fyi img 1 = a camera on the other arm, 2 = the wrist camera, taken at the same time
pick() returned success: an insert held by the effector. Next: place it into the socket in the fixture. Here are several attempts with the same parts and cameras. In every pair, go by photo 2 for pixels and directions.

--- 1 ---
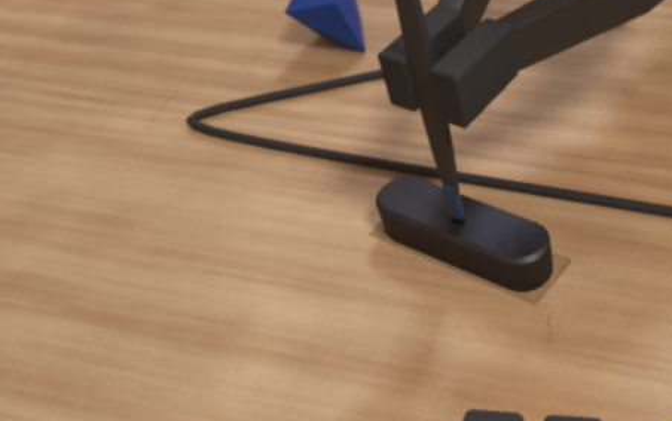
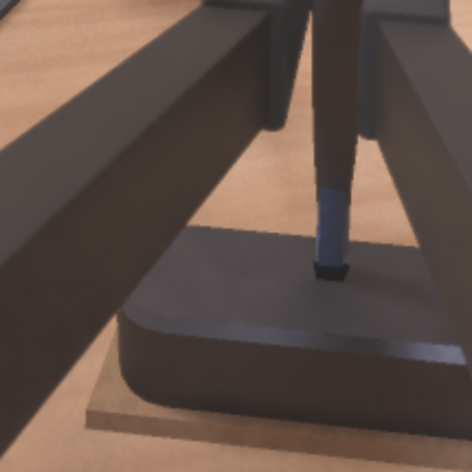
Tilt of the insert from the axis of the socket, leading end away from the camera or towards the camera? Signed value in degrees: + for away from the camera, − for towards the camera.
0
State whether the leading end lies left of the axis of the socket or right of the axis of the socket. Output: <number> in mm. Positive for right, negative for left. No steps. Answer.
0.0

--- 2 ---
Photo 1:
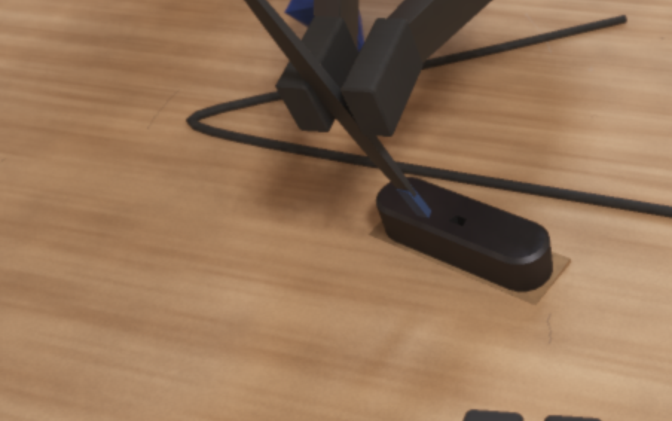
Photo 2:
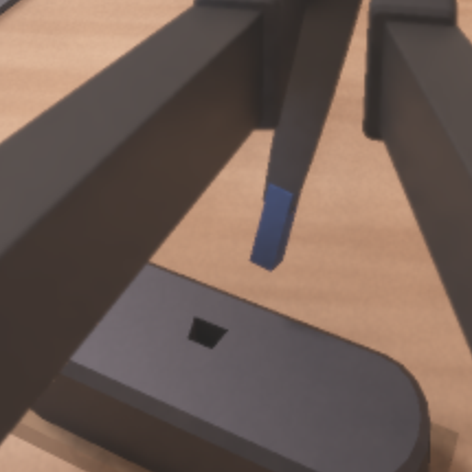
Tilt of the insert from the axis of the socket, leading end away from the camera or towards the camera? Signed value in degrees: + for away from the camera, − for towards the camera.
-6
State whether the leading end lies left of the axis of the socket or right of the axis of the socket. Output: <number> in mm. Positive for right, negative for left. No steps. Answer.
8.2

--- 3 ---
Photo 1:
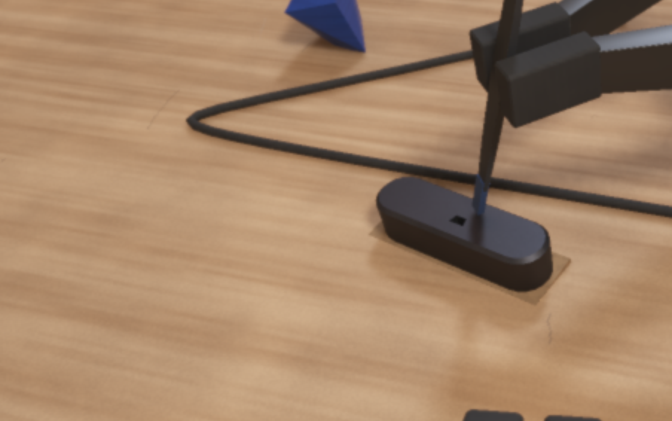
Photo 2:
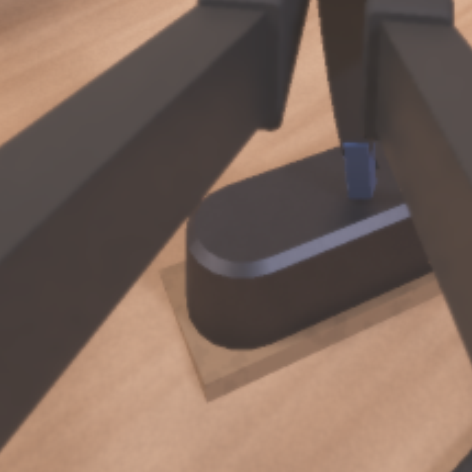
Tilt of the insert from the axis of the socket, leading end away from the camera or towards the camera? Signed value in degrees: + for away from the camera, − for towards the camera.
15
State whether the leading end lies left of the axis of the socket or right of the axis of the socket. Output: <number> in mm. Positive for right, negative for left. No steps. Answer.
-0.4

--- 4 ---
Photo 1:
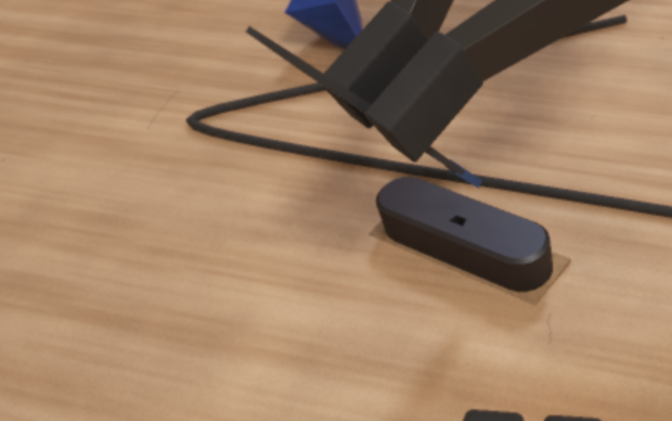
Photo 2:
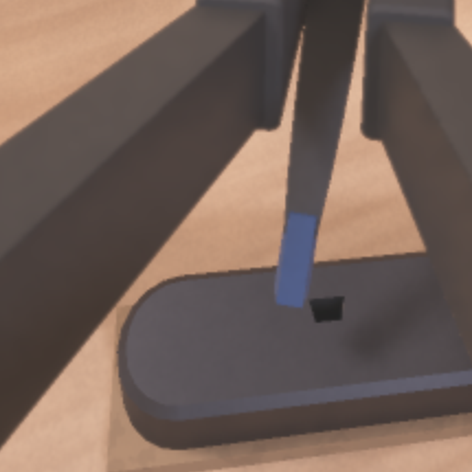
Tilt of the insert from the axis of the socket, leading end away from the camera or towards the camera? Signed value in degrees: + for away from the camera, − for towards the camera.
-32
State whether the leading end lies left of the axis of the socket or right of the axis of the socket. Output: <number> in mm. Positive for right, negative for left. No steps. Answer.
-5.0

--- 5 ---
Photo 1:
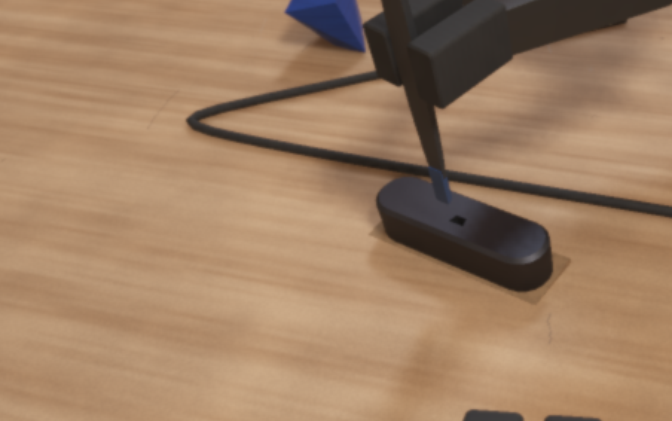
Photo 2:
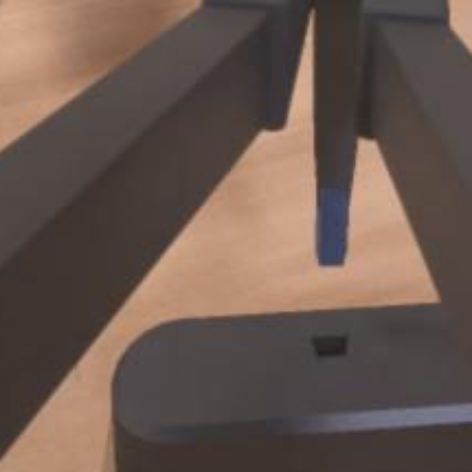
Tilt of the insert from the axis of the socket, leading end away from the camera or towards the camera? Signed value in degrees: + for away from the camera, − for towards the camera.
0
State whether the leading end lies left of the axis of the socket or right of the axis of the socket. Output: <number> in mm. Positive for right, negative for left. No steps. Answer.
-0.2

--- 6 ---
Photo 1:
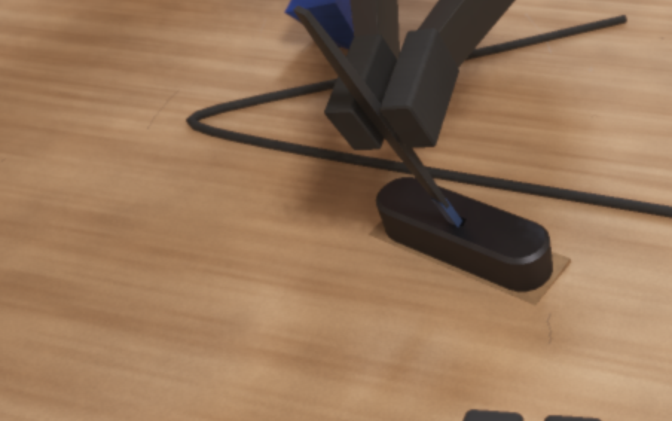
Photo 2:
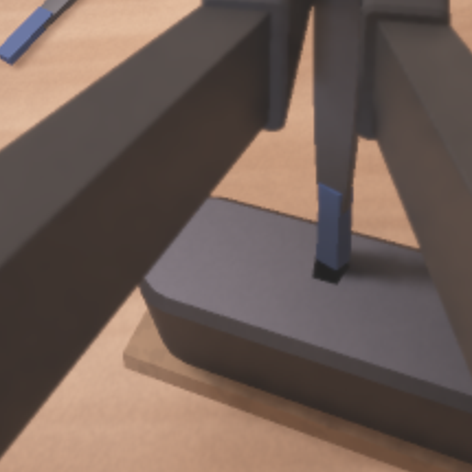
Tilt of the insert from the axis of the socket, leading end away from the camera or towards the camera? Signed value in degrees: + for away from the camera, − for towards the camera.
-8
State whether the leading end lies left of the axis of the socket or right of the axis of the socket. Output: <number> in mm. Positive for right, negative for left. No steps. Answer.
0.7
